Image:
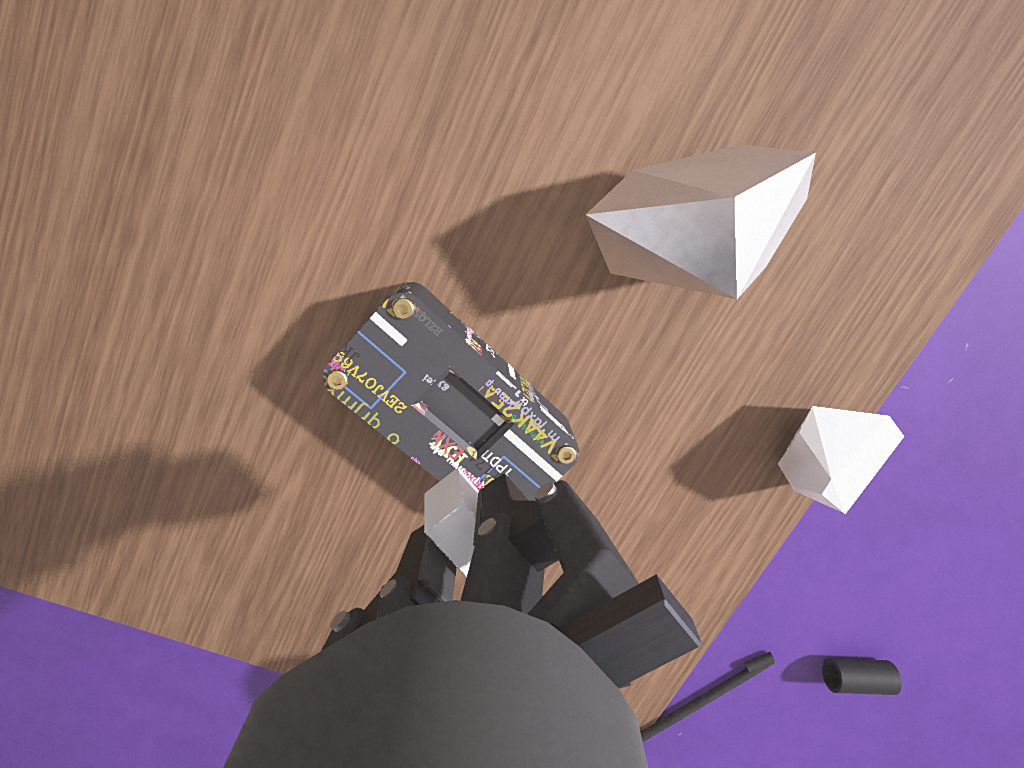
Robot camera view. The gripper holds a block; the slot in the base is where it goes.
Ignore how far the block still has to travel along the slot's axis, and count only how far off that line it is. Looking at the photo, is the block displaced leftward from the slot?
No
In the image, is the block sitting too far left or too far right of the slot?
Right
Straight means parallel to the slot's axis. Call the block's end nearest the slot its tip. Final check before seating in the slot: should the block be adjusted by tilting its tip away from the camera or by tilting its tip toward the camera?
It should be adjusted by tilting its tip 6° toward the camera.
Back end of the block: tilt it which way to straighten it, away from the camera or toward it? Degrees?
Away from the camera, 6°
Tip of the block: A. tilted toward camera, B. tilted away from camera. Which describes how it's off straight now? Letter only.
B
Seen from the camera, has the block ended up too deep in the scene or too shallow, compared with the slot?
Too deep
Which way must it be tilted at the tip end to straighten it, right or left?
right
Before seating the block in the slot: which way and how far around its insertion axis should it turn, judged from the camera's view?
counterclockwise 9°
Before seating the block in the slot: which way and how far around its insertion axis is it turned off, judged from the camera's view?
clockwise 9°
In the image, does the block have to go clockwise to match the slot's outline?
No.
